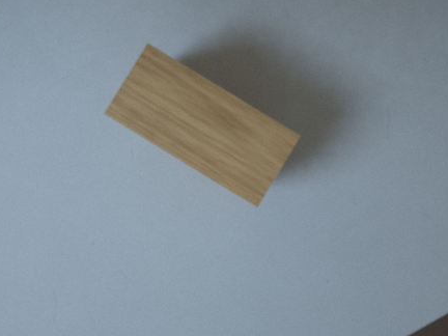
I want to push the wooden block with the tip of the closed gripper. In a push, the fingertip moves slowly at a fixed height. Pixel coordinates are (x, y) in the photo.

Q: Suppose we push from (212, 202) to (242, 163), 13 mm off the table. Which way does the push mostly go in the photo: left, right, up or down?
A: up

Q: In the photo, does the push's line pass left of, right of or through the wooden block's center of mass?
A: Right of it

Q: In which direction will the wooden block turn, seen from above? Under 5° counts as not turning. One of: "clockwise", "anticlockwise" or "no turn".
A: anticlockwise
